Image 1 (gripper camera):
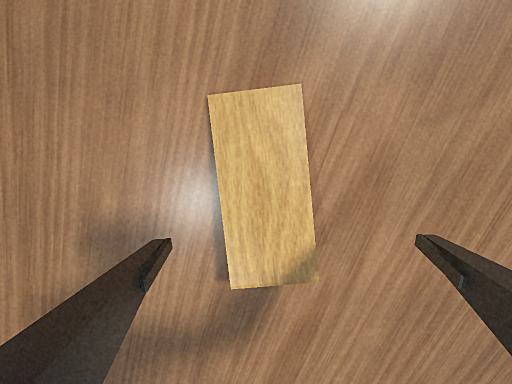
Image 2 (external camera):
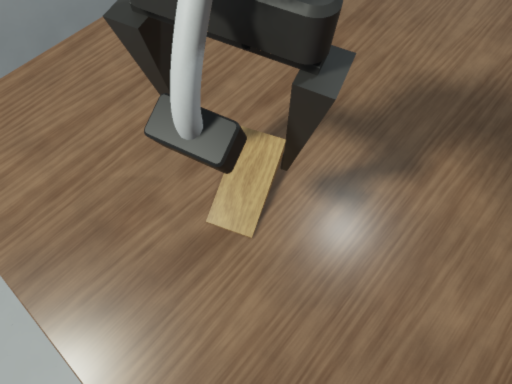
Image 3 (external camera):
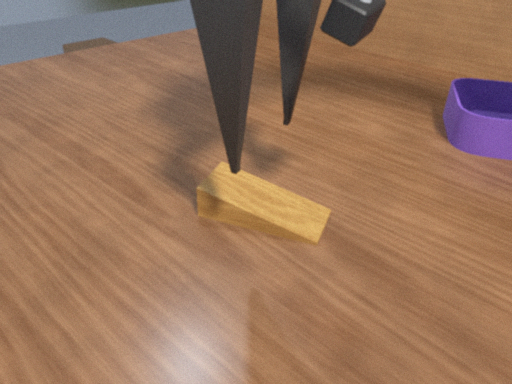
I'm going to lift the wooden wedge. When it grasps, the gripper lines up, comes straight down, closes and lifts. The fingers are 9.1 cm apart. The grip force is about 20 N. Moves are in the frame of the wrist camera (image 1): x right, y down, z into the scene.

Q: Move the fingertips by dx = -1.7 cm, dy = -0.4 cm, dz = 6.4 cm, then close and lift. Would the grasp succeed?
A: Yes

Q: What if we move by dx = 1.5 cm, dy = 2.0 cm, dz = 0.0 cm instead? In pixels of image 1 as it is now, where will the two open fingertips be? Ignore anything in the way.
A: (211, 295) and (454, 293)
